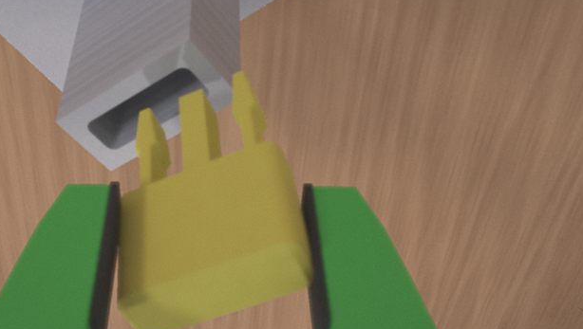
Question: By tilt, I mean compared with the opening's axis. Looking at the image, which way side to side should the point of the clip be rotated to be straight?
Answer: Right
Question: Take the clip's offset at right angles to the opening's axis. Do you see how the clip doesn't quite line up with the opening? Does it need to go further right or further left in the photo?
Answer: It needs to go further left.
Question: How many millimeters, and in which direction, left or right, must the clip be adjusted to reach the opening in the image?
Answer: 7.9 mm, left
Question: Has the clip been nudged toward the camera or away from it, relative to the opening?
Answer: Toward it
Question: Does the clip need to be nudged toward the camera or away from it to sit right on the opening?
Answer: Away from it
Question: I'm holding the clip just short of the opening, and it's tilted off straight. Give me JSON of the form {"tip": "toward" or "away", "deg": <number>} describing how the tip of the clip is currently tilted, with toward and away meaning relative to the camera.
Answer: {"tip": "away", "deg": 3.4}
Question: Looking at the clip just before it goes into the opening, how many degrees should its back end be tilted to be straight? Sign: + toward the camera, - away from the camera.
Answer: -3.4°
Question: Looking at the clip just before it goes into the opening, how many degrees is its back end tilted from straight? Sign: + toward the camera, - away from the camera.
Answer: +3.4°
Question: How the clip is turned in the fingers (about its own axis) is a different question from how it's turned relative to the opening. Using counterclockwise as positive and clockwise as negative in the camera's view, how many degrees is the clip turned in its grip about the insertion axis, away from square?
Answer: +23.8°
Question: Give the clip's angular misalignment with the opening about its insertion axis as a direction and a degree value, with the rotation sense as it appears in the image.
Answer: clockwise 12.8 deg
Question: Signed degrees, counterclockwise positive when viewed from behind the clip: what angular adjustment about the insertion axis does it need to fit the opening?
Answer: +12.8
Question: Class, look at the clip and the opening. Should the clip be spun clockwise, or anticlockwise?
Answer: anticlockwise
